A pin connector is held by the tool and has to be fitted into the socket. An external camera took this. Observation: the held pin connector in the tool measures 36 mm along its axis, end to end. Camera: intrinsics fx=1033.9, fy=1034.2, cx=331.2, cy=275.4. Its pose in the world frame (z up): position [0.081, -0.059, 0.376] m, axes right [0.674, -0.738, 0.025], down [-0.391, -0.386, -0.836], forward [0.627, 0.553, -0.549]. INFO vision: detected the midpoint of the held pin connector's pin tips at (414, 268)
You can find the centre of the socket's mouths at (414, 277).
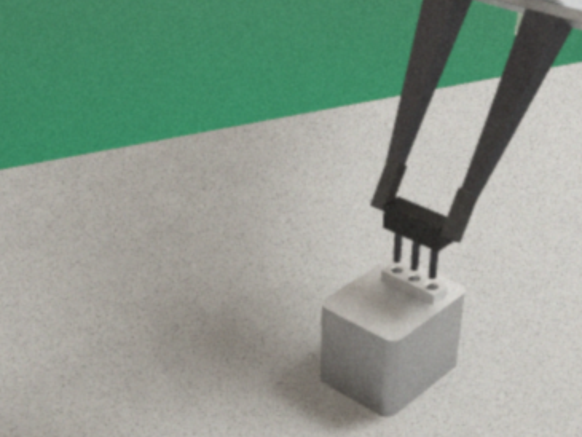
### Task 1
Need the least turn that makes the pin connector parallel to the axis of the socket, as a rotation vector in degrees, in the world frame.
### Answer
[0, 0, 0]
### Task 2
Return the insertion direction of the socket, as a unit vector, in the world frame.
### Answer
[0.00, 0.00, -1.00]
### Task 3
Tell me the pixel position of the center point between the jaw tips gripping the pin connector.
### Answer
(414, 224)
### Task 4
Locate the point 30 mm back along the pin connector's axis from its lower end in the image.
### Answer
(418, 221)
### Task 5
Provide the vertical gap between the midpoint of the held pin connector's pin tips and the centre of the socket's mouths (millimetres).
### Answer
6.0 mm
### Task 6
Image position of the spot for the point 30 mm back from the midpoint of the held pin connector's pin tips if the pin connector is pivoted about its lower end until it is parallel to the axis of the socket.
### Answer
(418, 221)
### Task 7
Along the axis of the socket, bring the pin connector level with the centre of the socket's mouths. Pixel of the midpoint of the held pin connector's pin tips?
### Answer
(413, 278)
